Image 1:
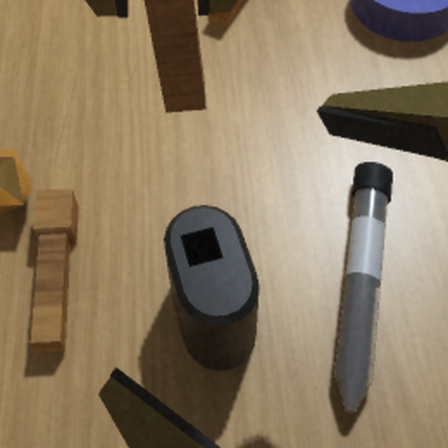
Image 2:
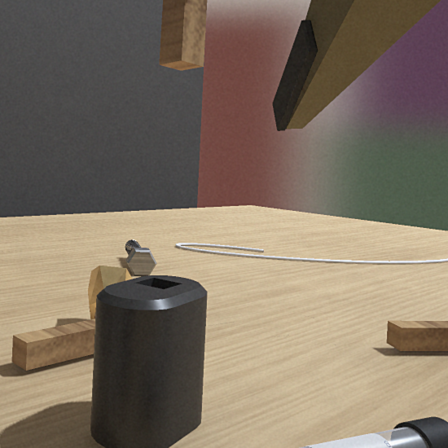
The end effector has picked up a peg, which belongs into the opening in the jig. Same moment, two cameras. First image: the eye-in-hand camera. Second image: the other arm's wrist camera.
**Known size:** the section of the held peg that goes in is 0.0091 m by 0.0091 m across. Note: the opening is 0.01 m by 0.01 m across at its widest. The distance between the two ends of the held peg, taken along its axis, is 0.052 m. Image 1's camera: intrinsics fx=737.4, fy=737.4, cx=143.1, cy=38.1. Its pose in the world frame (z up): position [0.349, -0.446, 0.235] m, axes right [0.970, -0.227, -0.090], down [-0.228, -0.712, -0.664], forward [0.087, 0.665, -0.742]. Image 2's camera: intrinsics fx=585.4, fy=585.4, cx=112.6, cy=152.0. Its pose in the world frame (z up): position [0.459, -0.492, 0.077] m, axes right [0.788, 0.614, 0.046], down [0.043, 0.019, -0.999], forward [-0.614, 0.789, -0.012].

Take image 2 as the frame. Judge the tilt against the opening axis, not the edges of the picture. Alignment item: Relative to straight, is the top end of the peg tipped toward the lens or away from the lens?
The top end is tipped 5° away from the lens.
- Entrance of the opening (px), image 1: (201, 246)
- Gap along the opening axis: 62.5 mm
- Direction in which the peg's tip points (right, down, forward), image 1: [0.14, 0.71, 0.69]
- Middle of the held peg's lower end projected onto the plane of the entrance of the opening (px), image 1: (195, 226)
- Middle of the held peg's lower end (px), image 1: (185, 95)
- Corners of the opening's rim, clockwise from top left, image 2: (134, 282), (153, 277), (182, 283), (163, 289)
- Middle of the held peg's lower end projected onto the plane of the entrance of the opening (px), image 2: (171, 279)

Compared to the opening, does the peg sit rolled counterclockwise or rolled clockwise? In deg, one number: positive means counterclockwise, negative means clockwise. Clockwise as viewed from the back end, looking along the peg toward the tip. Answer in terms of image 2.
-13

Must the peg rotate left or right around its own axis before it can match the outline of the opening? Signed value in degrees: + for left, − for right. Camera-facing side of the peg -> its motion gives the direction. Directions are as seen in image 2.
-13
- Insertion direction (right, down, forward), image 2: [-0.05, 1.00, 0.01]
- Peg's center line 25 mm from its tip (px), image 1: (172, 15)

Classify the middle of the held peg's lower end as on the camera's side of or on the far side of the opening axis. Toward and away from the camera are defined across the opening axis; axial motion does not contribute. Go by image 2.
Far side

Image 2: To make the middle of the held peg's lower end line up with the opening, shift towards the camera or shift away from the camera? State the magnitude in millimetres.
Towards, 5.4 mm
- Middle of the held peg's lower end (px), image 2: (181, 65)

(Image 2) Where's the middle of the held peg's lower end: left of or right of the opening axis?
Right

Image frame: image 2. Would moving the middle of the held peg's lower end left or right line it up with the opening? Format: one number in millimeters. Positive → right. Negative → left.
-3.6
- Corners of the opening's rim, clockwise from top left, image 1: (180, 235), (213, 226), (223, 258), (189, 267)
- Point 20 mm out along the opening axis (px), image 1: (199, 212)
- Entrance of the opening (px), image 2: (158, 283)
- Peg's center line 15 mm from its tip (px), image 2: (184, 15)
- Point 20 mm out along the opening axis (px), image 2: (161, 212)
